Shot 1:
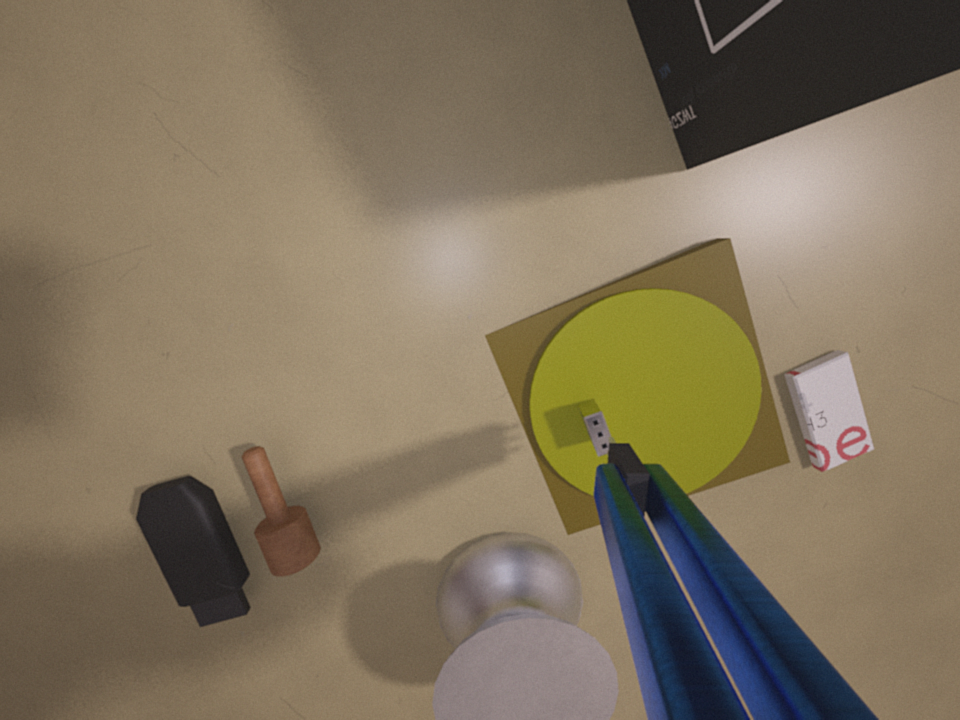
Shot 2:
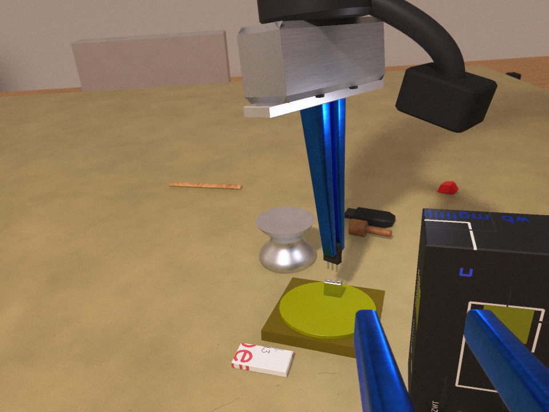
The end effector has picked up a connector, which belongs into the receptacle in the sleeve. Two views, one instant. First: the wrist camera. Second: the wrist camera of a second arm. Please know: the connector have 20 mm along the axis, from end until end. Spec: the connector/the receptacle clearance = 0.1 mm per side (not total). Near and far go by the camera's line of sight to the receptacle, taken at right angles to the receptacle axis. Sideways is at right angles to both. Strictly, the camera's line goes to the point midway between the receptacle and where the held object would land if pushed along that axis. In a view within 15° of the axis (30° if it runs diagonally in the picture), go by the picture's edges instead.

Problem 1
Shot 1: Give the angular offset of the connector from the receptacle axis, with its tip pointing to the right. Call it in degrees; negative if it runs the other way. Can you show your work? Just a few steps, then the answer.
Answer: Tip at (609, 452)
10 mm back along its center line: (621, 473)
If it were straight, that would be at (620, 473)
The difference has a component of 0.3 px to the right
At about 4.64 px/mm, that's 0.3 / 4.64 = 0.1 mm
Its tail end leans asin(0.1 / 10) = 1° that way, so its tip points to the left
Answer: -1

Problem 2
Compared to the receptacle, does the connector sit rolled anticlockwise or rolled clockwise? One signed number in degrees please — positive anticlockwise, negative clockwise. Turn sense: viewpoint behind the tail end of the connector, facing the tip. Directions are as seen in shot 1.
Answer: -22

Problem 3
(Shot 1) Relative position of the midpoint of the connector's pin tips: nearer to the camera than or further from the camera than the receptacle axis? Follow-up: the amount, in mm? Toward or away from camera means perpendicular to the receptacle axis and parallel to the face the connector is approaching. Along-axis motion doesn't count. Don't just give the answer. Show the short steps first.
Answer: Shot 1: tip at (609, 452), receptacle at (600, 435)
Shot 2: tip at (332, 270), receptacle at (333, 281)
Let g be the gap along the axis, d the offset away from shot 1's camera, and s the offset to the right in shot 1
s ≈ -0.1 mm
In shot 1 it looks 4.6 mm out along the axis: 0.46 g + 0.89 d = 4.6
In shot 2 it looks 7.6 mm out along the axis: 0.86 g + 0.04 d - 0.5 s = 7.6
Solving: g = 8.7 mm, d = 0.6 mm
Answer: 0.6 mm further
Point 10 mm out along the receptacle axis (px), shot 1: (609, 452)
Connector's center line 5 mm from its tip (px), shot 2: (332, 263)
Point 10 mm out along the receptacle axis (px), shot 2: (333, 268)
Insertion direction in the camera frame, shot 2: [0.03, 0.93, 0.35]
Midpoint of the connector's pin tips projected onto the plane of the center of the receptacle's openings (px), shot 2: (332, 281)
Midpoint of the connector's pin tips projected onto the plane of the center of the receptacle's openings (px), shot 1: (601, 437)
